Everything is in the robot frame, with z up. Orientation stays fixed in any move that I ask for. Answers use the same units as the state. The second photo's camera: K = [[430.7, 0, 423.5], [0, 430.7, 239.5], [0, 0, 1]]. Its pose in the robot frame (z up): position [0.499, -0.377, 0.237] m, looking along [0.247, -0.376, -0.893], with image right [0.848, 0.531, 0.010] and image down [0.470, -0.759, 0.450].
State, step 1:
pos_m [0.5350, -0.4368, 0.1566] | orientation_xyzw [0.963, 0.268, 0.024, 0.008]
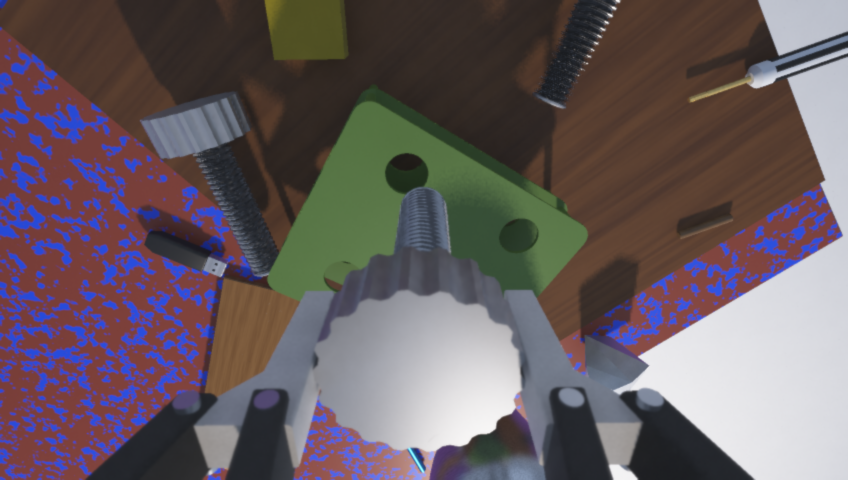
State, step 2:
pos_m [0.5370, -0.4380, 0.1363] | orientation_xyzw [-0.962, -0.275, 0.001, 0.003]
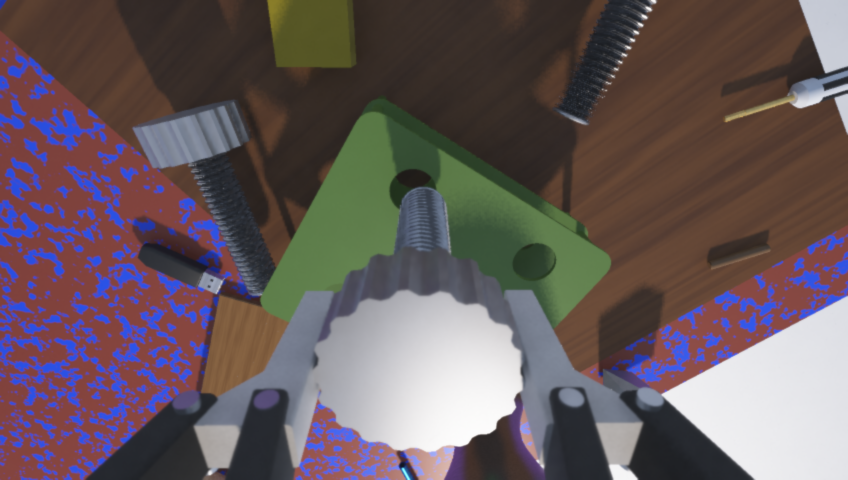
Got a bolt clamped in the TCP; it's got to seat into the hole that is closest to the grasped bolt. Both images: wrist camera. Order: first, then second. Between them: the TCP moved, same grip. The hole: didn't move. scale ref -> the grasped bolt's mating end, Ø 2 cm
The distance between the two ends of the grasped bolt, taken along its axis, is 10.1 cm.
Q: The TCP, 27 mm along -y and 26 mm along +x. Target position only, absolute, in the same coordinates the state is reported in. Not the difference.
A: [0.5630, -0.4650, 0.1363]
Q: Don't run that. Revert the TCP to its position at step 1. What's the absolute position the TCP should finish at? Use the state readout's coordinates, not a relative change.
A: [0.5350, -0.4368, 0.1566]
